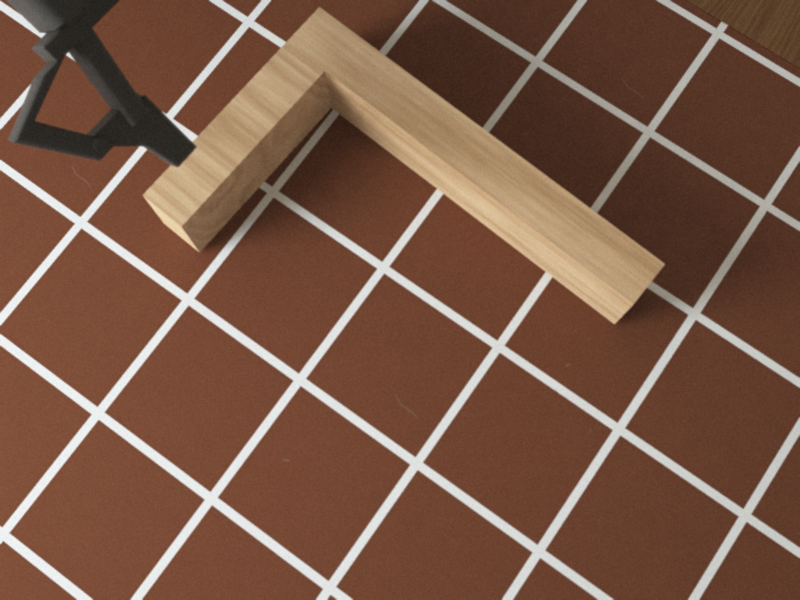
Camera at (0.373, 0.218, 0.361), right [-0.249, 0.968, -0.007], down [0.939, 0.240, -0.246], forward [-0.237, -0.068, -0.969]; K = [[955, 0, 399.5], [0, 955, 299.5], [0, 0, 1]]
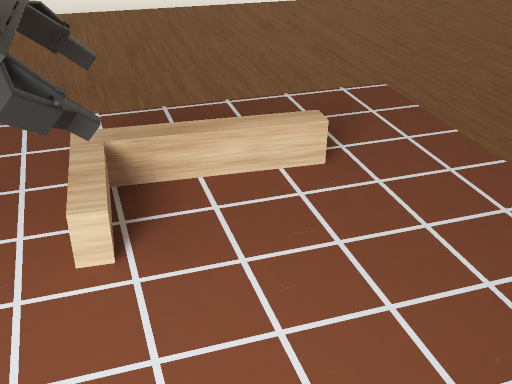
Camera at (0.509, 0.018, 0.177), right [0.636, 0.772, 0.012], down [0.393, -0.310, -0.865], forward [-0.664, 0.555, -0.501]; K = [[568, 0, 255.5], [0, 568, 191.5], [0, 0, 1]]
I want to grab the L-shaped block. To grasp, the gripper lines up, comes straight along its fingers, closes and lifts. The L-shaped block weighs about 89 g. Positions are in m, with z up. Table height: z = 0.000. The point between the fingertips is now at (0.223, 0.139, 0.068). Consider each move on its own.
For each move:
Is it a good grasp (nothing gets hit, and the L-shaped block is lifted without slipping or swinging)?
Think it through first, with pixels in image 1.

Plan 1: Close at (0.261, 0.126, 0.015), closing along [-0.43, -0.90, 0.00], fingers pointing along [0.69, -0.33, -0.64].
Open fingertips: (154, 114) and (344, 267)
Their height above the table: 0.015 m
Way in: clear.
The fingers overlap it by 0.032 m from their tips.
Width at the pads: 0.019 m
Once gripped, the pads press on it head-on.
Weight: about 89 g
Center of mass: (392, 160)
The pads can hold that.
Answer: Yes

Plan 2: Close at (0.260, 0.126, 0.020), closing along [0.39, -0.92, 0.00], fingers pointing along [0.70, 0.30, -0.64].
Open fingertips: (117, 201) and (373, 164)
Their height above the table: 0.020 m
Way in: a finger hits the L-shaped block at (387, 96).
Answer: No

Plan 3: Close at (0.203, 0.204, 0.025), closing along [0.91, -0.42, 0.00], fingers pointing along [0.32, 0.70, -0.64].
Open fingertips: (400, 183) and (558, 1)
Their height above the table: 0.025 m
Way in: clear.
The fingers overlap it by 0.016 m from their tips.
Width at the pads: 0.019 m
Once gripped, the pads press on it head-on.
Weight: about 89 g
Center of mass: (392, 160)
The pads can hold that.
Answer: Yes

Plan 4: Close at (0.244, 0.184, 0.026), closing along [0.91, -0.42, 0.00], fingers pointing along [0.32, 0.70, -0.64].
Open fingertips: (318, 272) and (484, 81)
Their height above the table: 0.026 m
Way in: clear.
The fingers overlap it by 0.015 m from their tips.
Width at the pads: 0.019 m
Once gripped, the pads press on it head-on.
Weight: about 89 g
Center of mass: (392, 160)
The pads can hold that.
Answer: Yes

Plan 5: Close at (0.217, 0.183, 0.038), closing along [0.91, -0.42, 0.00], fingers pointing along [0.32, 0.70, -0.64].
Open fingertips: (334, 193) and (501, 3)
Their height above the table: 0.038 m
Way in: clear.
Between the pads: nothing. They close 0.003 m to the side of it.
Answer: No
